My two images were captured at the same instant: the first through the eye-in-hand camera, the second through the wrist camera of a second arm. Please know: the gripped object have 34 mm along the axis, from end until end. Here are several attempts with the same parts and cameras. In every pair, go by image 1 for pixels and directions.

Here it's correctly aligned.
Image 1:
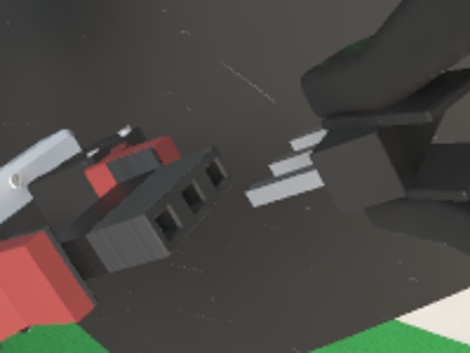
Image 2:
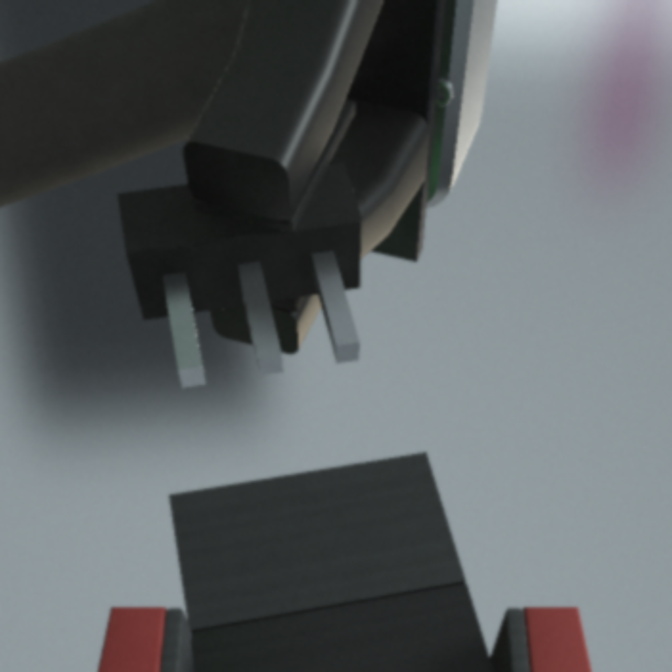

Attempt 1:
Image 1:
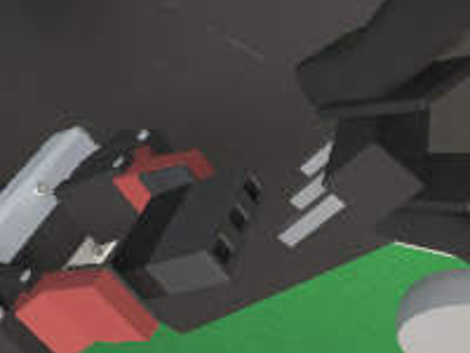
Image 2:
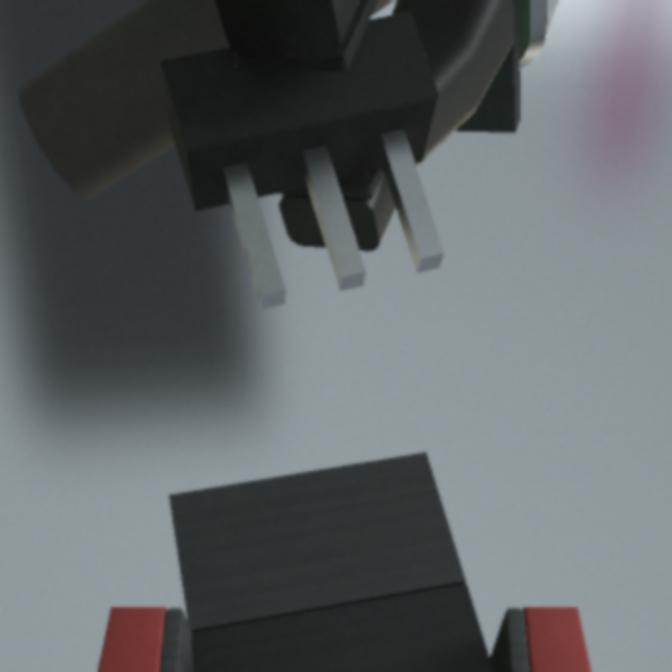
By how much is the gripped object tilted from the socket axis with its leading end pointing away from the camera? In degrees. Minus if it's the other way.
+6
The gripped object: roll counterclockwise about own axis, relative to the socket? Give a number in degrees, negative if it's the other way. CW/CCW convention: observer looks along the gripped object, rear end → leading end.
0
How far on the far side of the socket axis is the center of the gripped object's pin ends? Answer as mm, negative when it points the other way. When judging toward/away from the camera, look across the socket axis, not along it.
-16.4
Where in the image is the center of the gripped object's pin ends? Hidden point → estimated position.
[297, 200]
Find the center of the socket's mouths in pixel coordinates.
[239, 218]
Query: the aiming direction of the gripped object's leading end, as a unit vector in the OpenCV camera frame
[-0.66, 0.54, 0.52]
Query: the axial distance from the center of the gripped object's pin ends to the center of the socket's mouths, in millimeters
29.3

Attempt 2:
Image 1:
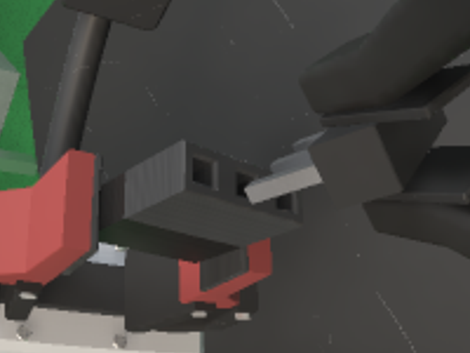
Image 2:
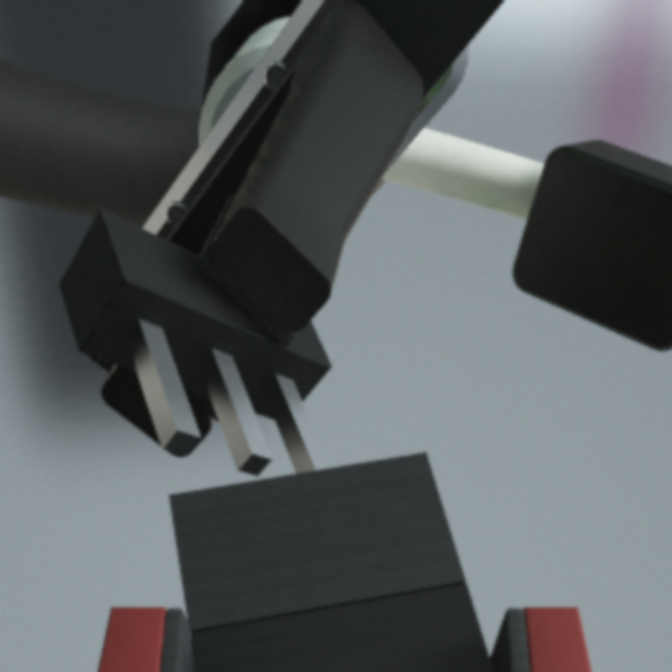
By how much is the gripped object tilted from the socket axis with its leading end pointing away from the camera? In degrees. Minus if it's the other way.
-6
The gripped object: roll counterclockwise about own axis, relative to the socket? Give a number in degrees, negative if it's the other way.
+41
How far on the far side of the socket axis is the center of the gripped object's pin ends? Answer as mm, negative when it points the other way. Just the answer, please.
+6.7
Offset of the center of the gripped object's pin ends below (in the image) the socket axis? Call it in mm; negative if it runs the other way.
-0.5
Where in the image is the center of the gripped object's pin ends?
[276, 169]
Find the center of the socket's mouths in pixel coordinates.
[247, 185]
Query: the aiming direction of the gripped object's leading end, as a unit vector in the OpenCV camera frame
[-0.84, 0.27, 0.47]
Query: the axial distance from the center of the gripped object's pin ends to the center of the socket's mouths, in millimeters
3.6

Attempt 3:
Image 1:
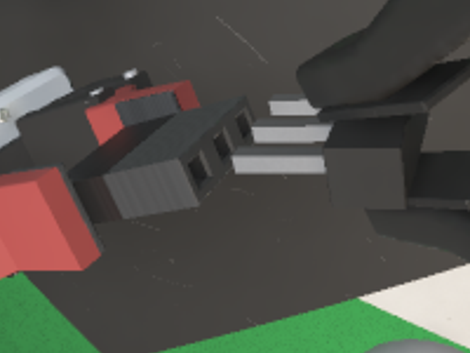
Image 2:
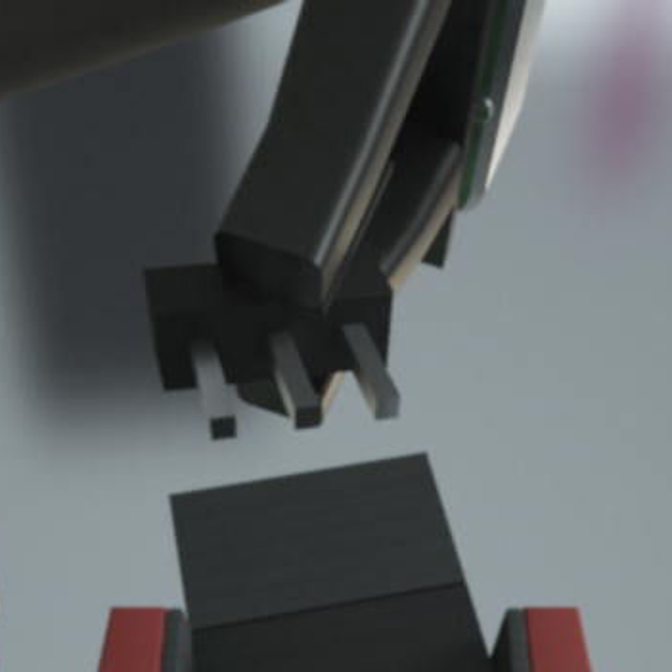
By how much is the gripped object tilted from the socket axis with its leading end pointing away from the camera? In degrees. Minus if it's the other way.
-7
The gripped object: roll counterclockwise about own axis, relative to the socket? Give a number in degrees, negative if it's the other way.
+5
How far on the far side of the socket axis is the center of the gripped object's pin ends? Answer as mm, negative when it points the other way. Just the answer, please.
-3.9
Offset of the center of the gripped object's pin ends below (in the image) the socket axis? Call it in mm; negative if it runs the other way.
-1.8
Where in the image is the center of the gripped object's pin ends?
[255, 130]
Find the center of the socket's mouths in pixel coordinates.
[224, 145]
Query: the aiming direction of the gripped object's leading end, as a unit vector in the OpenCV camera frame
[-0.97, -0.01, 0.26]
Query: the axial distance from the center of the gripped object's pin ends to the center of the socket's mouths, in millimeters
11.1

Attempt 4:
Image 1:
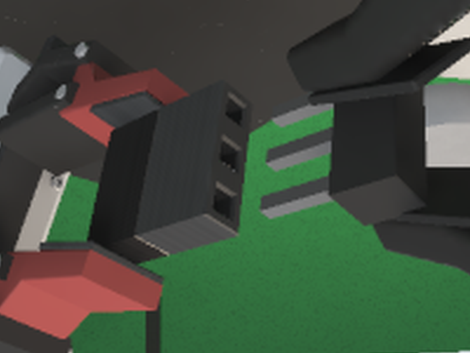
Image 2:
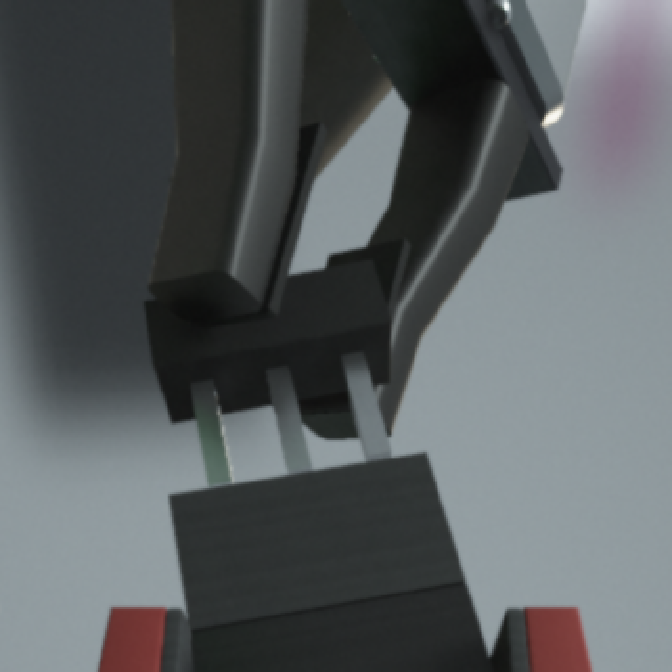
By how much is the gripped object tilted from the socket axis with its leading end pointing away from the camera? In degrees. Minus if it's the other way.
0
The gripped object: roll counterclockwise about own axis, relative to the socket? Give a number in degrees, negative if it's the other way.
-2
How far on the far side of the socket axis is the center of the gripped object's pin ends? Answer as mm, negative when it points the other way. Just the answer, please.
+3.1
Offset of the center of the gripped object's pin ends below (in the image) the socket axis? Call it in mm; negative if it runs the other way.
+4.3
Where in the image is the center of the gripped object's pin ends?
[271, 160]
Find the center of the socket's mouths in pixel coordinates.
[231, 154]
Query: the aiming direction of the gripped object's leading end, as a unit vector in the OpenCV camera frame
[-0.84, 0.26, 0.47]
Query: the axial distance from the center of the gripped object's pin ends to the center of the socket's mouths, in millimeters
7.5

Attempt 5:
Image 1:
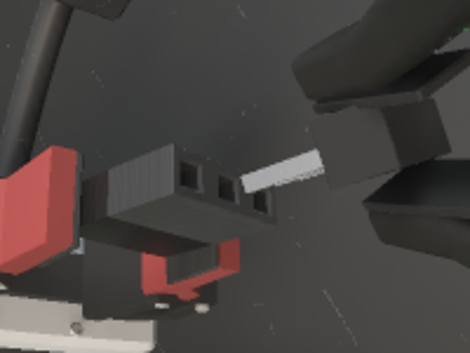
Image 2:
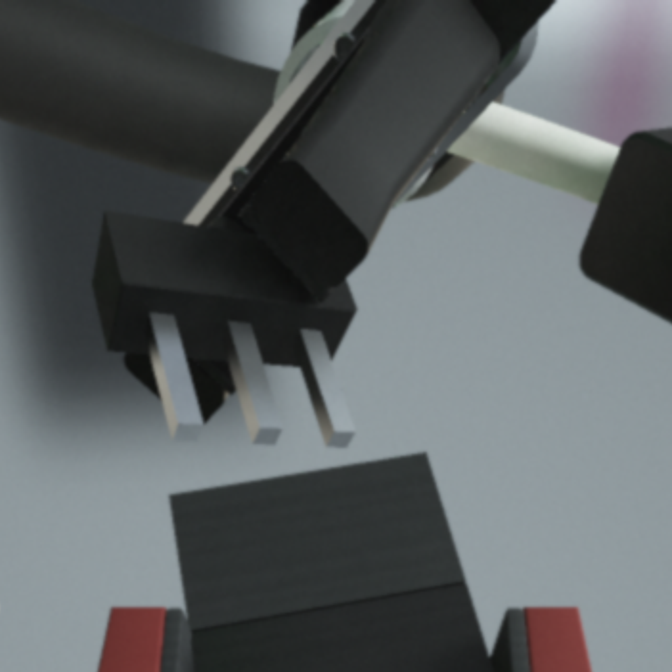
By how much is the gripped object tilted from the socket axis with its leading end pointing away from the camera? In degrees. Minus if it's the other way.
-5
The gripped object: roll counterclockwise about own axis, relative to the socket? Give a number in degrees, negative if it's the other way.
+22
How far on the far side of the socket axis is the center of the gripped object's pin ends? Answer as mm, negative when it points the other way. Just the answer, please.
+2.5
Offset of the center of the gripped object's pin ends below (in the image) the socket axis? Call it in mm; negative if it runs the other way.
+1.1
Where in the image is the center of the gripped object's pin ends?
[276, 177]
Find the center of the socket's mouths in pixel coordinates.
[228, 188]
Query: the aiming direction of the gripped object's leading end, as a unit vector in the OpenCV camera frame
[-0.87, 0.29, 0.41]
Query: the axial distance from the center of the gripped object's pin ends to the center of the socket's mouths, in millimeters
11.4
